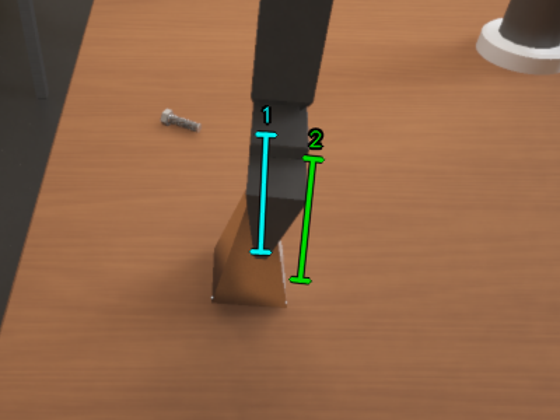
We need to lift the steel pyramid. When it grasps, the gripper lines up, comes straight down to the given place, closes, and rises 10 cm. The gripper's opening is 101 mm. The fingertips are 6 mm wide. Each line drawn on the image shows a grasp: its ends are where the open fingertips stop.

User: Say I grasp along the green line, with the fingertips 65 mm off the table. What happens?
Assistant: The fingers miss it, and close on air.
